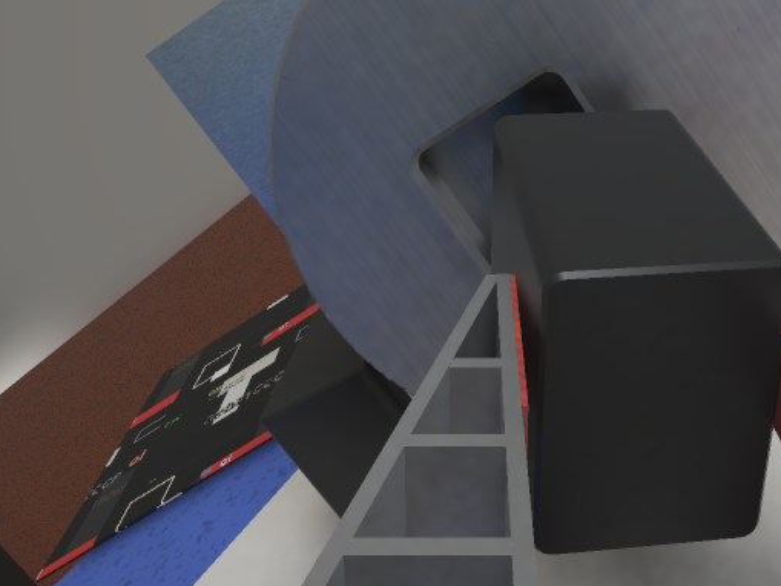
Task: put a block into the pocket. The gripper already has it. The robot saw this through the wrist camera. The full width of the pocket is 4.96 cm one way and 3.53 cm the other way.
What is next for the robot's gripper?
Tilt the block's back end 4° to the left and 9° toward the viewer, pivoting on its leading end. Roll it 34° anticlockwise, as seen from its back end. Shift the block 5 mm to the left. Then guide it straight in.

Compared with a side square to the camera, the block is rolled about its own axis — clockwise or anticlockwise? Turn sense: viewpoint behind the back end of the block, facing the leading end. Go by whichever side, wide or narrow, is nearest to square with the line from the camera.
clockwise

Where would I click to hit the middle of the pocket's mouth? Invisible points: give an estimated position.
(549, 209)

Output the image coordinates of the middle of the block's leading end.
(579, 226)

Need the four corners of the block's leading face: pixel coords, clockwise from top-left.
(496, 117), (673, 110), (653, 323), (492, 333)

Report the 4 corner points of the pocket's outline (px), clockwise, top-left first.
(411, 161), (555, 67), (683, 256), (543, 342)

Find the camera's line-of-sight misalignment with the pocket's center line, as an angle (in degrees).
23°

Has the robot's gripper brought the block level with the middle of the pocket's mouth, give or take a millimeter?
no

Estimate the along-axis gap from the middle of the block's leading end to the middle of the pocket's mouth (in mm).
12 mm

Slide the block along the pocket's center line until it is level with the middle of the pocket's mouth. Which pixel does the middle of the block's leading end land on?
(572, 201)
